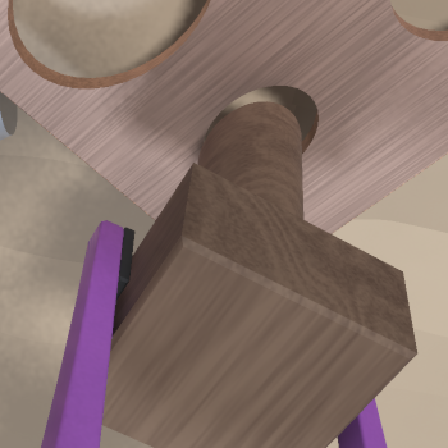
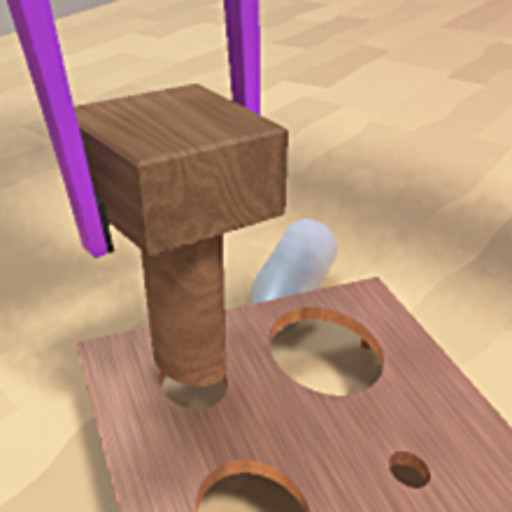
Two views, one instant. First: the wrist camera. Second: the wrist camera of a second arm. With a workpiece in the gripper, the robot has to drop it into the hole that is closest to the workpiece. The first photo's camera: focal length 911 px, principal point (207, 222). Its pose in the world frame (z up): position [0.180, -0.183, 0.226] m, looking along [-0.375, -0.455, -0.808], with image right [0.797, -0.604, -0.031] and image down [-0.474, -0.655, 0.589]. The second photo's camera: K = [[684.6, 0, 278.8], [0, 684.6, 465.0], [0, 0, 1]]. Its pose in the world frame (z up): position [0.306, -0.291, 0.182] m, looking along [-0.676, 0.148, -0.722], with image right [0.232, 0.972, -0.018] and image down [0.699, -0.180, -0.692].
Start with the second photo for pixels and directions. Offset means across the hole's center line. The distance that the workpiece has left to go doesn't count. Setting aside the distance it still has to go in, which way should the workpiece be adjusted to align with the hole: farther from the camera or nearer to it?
Nearer
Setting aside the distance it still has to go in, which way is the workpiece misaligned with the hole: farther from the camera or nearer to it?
Farther
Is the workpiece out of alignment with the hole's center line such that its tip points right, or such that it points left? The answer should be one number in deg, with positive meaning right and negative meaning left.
-3
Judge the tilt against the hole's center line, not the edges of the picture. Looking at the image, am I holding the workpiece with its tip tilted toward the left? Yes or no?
Yes
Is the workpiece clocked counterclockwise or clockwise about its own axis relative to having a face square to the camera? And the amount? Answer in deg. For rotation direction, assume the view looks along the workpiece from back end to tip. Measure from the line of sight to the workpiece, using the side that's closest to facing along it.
counterclockwise, 29 degrees
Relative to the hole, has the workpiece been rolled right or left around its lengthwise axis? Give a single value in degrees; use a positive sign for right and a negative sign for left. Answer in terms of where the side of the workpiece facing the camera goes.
17
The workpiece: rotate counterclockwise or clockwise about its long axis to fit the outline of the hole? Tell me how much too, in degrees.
clockwise, 17 degrees
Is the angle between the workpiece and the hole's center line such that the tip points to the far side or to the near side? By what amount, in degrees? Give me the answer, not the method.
near side, 1 degree
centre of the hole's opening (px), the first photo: (259, 136)
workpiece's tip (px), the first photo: (248, 156)
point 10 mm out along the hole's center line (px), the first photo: (260, 157)
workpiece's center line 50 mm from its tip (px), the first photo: (240, 281)
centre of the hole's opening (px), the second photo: (193, 379)
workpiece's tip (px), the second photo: (189, 360)
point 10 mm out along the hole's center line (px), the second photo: (190, 356)
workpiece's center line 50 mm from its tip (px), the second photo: (179, 222)
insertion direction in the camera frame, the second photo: [0.02, 0.69, 0.72]
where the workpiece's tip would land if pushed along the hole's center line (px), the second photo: (191, 373)
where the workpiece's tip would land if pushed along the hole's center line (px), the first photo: (248, 143)
